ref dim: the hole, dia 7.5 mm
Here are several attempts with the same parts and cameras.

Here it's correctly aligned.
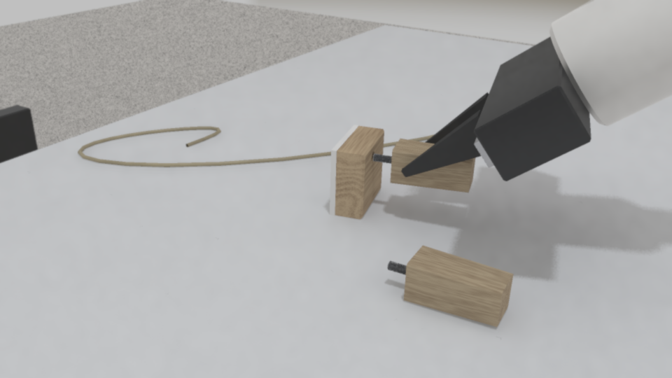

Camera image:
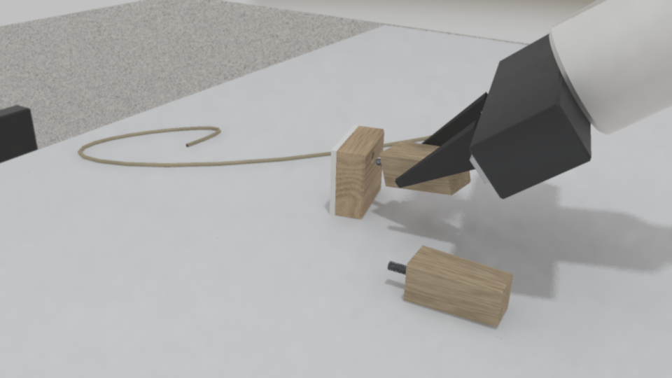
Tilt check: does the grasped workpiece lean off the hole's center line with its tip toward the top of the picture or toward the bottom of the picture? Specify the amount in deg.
0°
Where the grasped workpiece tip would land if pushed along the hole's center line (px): (372, 160)
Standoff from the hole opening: 4 mm

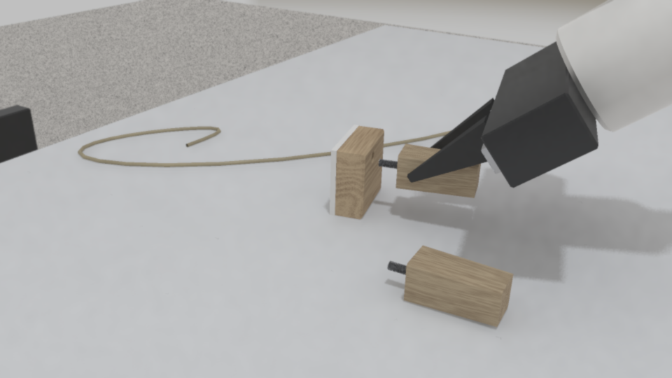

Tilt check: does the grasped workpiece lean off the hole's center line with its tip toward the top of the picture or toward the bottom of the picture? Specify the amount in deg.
0°
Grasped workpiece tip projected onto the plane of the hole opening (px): (372, 161)
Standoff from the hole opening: 5 mm

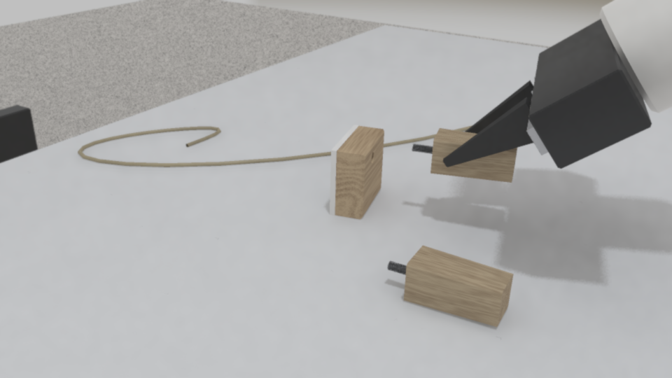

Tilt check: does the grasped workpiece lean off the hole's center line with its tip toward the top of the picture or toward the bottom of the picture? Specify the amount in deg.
0°
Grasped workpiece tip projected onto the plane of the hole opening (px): (374, 142)
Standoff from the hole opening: 28 mm

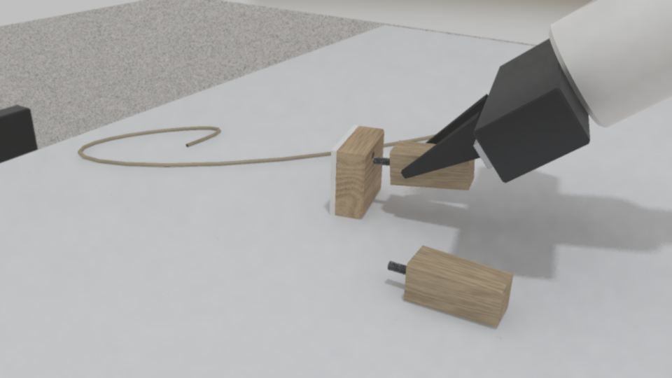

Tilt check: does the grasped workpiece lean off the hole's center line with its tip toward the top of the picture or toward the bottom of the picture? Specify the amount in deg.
Down, 3°
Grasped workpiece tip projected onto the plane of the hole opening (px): (373, 160)
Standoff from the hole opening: 0 mm
